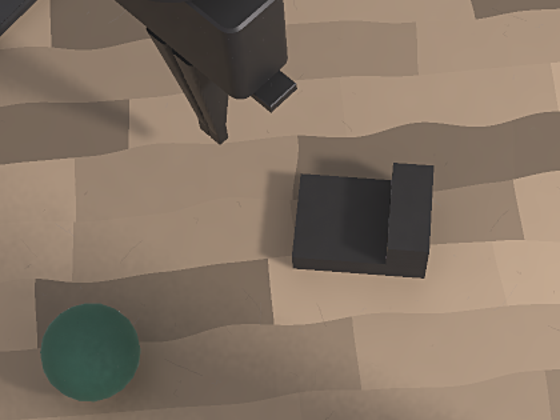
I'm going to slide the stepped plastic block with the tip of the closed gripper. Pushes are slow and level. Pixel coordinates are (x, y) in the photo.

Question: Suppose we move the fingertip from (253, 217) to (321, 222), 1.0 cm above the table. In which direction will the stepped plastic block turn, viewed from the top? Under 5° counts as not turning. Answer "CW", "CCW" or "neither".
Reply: neither

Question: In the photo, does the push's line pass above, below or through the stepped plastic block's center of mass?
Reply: Through it

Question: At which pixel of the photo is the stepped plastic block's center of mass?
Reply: (375, 222)

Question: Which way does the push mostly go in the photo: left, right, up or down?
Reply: right
